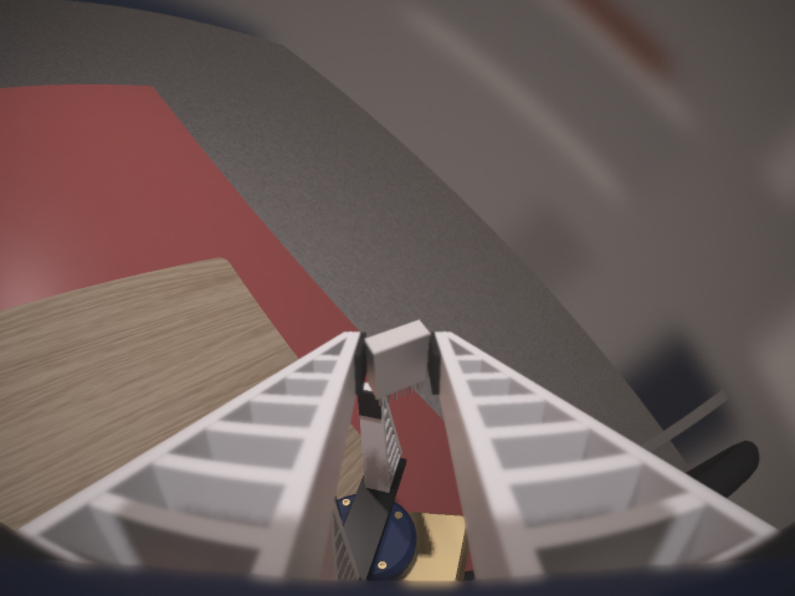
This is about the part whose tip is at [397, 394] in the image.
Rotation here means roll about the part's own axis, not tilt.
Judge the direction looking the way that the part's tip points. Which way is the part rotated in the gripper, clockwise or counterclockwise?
Counterclockwise

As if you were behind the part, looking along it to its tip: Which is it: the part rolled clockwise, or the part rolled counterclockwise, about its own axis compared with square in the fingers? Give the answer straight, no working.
Counterclockwise

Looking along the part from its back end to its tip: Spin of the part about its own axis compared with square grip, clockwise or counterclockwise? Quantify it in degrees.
Counterclockwise, 27.0°
